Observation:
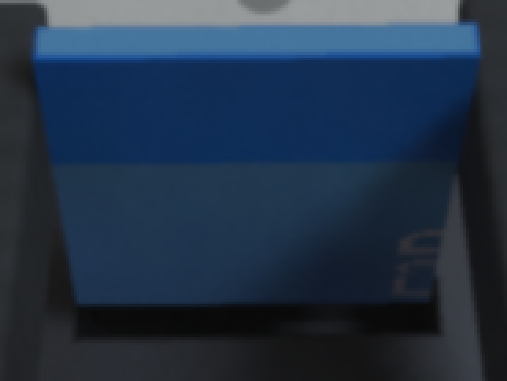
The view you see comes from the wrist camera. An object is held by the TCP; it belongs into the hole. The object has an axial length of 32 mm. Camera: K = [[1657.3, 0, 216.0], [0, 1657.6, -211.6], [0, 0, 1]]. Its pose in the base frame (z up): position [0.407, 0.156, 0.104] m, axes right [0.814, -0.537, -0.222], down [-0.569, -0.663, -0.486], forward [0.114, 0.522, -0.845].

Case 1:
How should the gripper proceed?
Tilt the object's back end 11° down in the image, pivoting on its leading end. Then push it straight in.
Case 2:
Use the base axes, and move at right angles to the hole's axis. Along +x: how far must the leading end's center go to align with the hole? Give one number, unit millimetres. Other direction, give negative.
-0.1
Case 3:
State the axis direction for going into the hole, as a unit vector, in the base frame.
[-0.16, 0.10, -0.98]
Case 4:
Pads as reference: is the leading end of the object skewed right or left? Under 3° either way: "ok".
ok
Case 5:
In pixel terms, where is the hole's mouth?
(255, 308)
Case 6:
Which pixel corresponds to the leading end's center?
(252, 289)
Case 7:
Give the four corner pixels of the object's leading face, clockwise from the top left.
(78, 276), (426, 273), (429, 303), (77, 305)
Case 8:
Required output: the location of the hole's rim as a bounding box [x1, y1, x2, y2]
[75, 279, 438, 337]
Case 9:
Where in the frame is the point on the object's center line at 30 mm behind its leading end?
(255, 59)
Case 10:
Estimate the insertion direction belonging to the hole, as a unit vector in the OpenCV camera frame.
[0.03, 0.50, 0.87]
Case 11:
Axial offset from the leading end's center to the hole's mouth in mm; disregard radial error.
Unclear when looking along the axis: roughly 0 to 6 mm. A look from the side would help.
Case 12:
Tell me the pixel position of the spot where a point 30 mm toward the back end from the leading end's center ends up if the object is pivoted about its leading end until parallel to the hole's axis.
(244, 154)
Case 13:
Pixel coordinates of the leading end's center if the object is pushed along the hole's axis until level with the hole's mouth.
(253, 303)
